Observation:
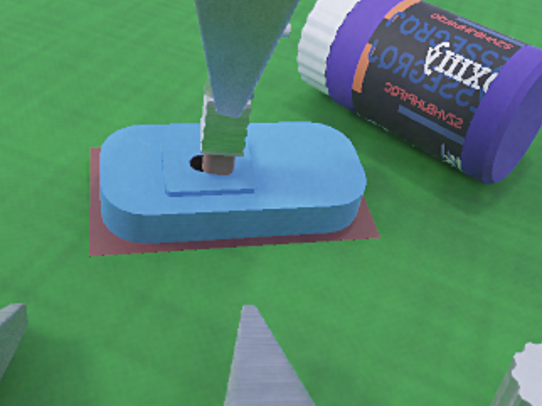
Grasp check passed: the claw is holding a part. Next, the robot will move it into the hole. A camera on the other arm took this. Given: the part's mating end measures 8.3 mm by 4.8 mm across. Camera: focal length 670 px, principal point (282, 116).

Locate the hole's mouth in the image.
(208, 162)

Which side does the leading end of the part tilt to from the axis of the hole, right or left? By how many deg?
0°

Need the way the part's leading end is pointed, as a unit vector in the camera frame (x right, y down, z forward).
[-0.16, 0.84, 0.52]

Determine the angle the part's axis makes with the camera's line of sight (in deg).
53°

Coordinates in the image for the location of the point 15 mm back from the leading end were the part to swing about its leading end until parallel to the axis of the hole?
(223, 125)

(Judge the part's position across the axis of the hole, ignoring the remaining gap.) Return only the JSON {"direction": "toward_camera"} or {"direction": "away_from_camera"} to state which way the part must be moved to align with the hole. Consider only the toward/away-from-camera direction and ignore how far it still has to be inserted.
{"direction": "away_from_camera"}

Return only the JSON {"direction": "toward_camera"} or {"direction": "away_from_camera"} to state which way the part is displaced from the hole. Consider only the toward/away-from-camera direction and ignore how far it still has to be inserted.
{"direction": "toward_camera"}

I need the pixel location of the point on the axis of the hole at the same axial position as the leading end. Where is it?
(208, 160)

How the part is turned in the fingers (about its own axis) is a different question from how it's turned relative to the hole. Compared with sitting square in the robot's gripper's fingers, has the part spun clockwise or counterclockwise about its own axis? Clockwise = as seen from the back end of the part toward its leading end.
counterclockwise

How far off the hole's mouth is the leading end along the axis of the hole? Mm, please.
1.0 mm

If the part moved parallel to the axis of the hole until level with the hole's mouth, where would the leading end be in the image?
(217, 172)
